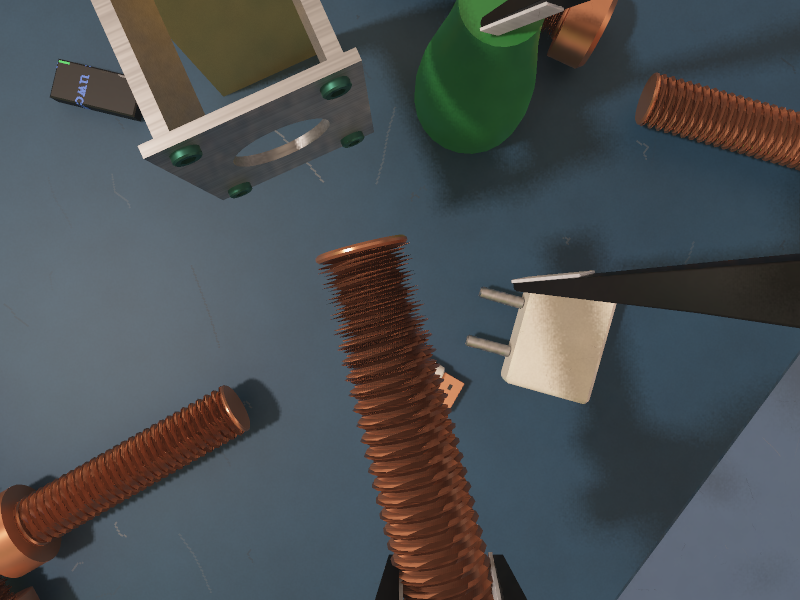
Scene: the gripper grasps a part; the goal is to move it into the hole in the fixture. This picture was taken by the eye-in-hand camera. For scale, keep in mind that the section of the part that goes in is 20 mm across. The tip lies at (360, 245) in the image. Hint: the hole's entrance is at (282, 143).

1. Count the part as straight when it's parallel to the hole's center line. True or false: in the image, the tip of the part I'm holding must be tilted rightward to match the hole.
False
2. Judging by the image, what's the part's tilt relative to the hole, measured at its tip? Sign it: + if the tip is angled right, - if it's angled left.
9.9°
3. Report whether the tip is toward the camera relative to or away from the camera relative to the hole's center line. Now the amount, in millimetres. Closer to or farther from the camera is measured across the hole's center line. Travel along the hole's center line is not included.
Away, 1 mm
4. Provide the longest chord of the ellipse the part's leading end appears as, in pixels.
89 px
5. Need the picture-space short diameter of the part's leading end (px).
6 px
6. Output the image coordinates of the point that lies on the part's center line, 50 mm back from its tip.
(420, 482)
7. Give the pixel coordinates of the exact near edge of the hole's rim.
(275, 130)
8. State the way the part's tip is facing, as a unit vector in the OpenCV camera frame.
[-0.25, -0.97, -0.02]
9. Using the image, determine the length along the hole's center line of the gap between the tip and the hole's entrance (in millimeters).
25 mm
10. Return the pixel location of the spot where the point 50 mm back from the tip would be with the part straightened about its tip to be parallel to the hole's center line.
(461, 469)
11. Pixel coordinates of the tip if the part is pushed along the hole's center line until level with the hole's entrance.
(309, 132)
